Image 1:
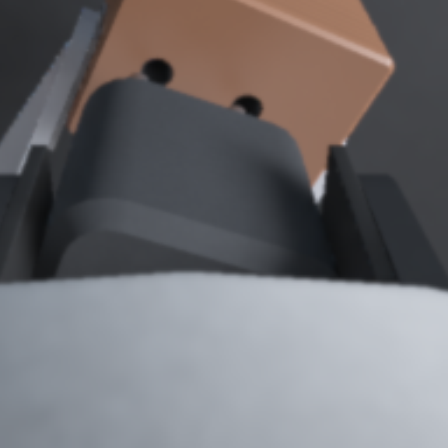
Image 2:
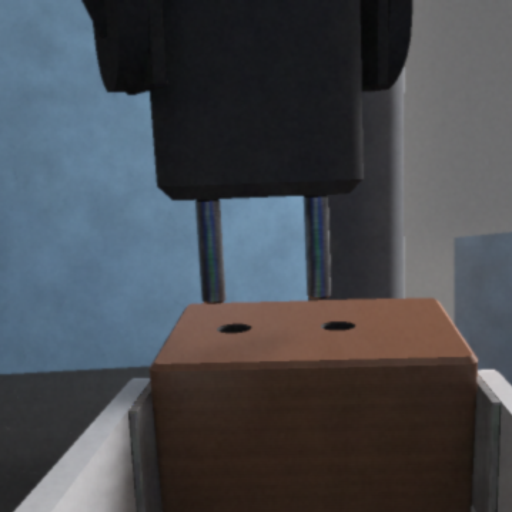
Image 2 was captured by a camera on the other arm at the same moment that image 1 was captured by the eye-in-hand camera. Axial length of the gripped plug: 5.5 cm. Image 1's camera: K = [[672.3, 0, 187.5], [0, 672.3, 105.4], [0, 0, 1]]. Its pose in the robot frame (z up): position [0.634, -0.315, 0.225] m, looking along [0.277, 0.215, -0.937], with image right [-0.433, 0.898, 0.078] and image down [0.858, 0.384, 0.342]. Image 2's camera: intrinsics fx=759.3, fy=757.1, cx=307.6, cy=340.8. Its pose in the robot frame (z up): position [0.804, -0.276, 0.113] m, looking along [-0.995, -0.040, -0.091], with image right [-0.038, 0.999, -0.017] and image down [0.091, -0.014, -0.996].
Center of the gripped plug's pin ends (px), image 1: (186, 98)
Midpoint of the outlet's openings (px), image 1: (202, 91)
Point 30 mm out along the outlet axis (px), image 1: (203, 187)
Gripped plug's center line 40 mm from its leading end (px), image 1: (187, 230)
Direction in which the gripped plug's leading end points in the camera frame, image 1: [-0.01, -0.44, 0.90]
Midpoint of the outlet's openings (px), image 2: (286, 327)
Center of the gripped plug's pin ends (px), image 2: (266, 300)
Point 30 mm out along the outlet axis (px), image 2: (280, 159)
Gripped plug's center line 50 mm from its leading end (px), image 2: (252, 5)
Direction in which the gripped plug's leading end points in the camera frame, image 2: [0.04, 0.98, 0.22]
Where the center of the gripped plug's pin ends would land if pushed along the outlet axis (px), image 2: (267, 327)
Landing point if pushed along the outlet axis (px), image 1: (186, 85)
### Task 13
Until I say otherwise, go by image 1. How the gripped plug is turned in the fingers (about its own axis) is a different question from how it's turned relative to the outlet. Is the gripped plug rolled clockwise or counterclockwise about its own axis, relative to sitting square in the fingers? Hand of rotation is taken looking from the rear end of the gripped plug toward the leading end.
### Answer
Clockwise
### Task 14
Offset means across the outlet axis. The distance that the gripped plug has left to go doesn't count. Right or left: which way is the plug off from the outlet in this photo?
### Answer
It's off to the left.
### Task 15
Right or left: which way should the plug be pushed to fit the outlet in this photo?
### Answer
It should be pushed to the right.
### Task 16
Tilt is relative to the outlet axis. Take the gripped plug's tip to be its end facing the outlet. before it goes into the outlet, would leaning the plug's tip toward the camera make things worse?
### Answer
no
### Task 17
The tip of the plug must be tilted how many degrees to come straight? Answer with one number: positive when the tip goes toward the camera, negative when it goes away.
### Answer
+4.6°
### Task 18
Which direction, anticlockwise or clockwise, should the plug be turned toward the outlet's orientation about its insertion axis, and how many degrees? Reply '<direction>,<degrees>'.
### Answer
clockwise,3.5
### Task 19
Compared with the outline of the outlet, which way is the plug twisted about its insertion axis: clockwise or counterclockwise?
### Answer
It's twisted counterclockwise.
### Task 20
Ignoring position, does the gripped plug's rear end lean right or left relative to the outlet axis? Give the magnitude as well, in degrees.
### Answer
Right, 1.3 degrees
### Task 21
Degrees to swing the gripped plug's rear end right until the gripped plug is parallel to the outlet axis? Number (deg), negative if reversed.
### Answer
-1.3
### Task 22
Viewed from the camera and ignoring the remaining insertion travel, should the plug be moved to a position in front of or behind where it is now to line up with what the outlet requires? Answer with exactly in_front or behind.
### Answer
behind
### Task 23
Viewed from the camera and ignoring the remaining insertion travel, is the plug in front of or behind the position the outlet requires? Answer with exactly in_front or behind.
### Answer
in_front
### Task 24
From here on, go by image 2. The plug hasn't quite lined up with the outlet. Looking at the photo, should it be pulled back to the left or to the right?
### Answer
It should be pulled back to the right.
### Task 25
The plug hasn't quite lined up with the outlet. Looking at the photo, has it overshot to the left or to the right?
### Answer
It has overshot to the left.
